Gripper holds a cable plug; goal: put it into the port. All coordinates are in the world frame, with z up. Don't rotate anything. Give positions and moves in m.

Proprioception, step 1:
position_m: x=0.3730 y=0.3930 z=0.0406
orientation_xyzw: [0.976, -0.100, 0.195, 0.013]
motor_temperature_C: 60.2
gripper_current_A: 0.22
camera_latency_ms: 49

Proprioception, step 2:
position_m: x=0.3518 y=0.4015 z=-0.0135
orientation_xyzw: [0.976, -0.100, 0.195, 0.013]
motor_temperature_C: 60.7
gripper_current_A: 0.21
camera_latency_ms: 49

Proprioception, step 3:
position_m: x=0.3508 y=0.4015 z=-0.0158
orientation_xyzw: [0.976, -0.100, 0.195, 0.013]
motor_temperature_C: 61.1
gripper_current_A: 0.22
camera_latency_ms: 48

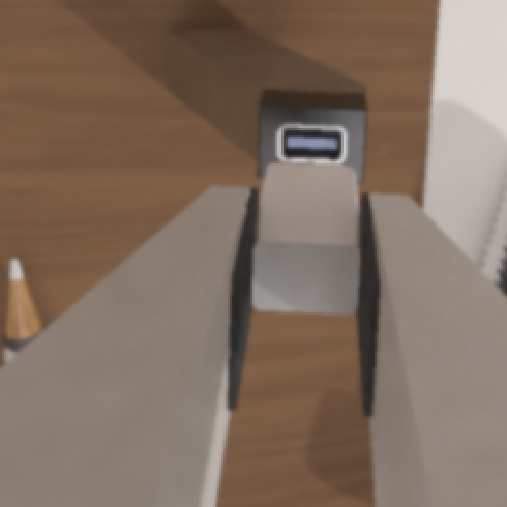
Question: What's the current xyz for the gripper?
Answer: x=0.3508 y=0.4015 z=-0.0158

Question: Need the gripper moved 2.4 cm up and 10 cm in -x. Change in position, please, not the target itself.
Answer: x=-0.1000 y=0.0000 z=0.0240

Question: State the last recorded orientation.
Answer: [0.976, -0.100, 0.195, 0.013]
